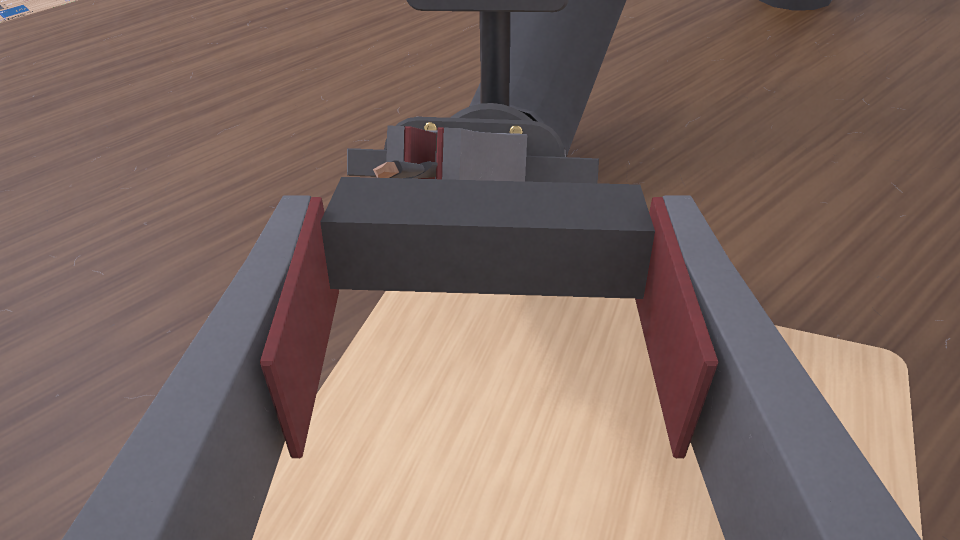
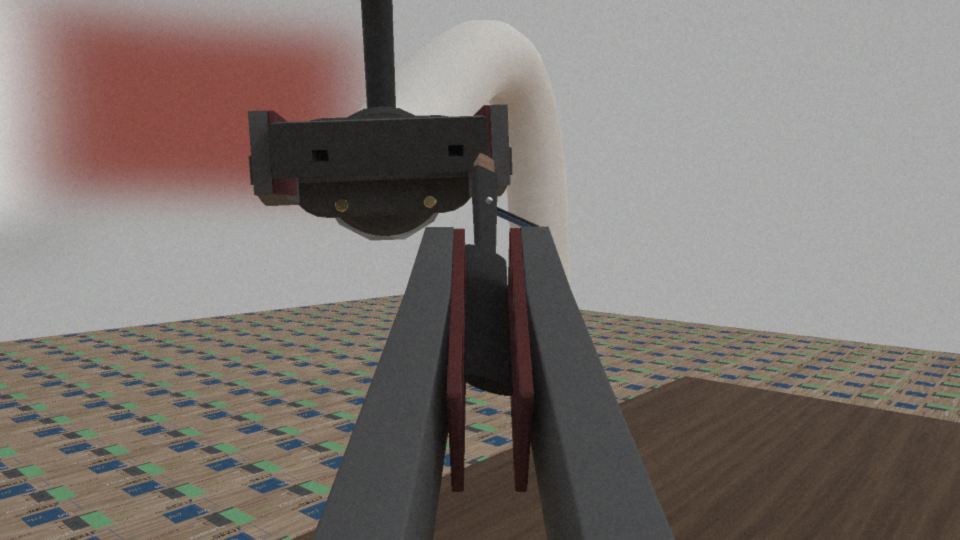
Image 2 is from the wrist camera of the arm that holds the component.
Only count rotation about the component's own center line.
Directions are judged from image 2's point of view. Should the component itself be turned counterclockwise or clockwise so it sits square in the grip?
counterclockwise
